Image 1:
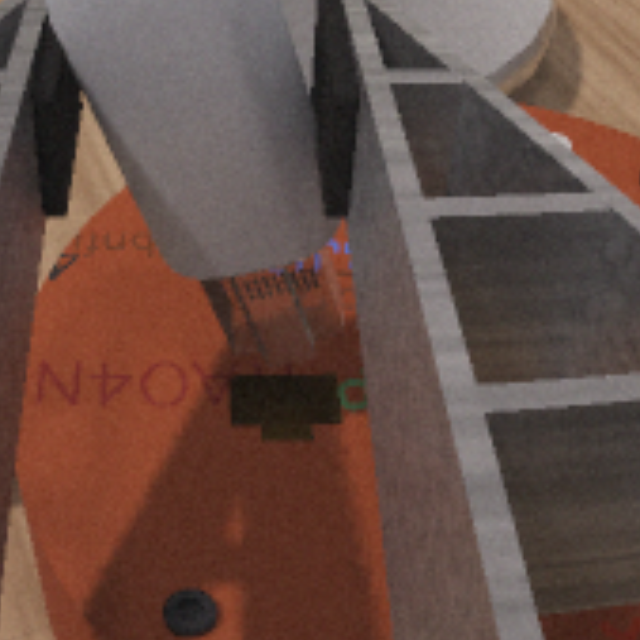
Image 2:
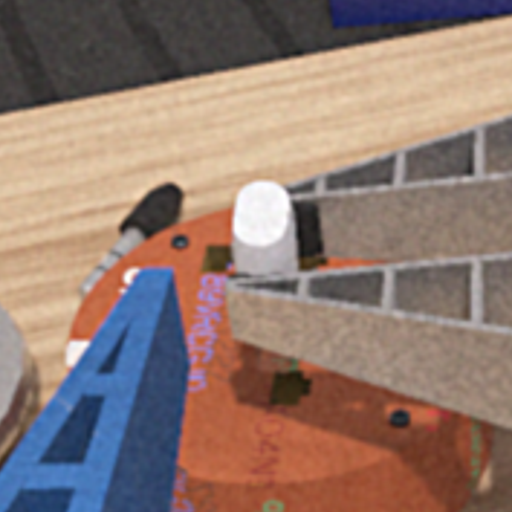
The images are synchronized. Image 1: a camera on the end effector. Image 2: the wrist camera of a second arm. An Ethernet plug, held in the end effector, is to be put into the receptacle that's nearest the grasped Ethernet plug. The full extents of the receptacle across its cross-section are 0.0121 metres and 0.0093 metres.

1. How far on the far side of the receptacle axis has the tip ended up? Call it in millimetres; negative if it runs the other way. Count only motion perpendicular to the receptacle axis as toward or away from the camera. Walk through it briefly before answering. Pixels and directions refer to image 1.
Image 1: tip at (288, 321), receptacle at (285, 399)
Image 2: tip at (276, 350), receptacle at (286, 387)
Let g be the gap along the axis, d the offset away from image 1's camera, and s the offset to the right in image 1
s ≈ -0.3 mm
In image 1 it looks 8.2 mm out along the axis: 0.62 g + 0.79 d = 8.2
In image 2 it looks -1.3 mm across the axis (right is positive): -0.95 d + 0.31 s = -1.3
Solving: g = 11.6 mm, d = 1.3 mm
Answer: 1.3

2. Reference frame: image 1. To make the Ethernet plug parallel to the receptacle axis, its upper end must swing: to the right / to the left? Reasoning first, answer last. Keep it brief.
Tip at (288, 321)
30 mm back along its center line: (207, 115)
If it were straight, that would be at (305, 89)
The difference has a component of 94.9 px to the left
At about 11.6 px/mm, that's 94.9 / 11.6 = 8.2 mm
Its upper end leans asin(8.2 / 30) = 16° that way, so its tip points to the right
Answer: right

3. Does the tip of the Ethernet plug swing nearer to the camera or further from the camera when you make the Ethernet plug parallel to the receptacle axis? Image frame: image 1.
nearer
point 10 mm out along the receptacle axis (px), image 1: (289, 340)
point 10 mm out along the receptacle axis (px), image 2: (282, 355)
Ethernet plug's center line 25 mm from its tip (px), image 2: (269, 288)
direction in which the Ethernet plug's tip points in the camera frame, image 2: [-0.01, 0.52, 0.86]
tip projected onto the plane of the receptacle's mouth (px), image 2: (281, 387)
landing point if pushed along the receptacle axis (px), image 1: (283, 390)

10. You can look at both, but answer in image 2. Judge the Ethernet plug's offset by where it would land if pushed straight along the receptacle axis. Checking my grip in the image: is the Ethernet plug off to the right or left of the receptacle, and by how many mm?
Left, 1.3 mm

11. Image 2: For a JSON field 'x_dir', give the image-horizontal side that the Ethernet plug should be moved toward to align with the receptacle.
right
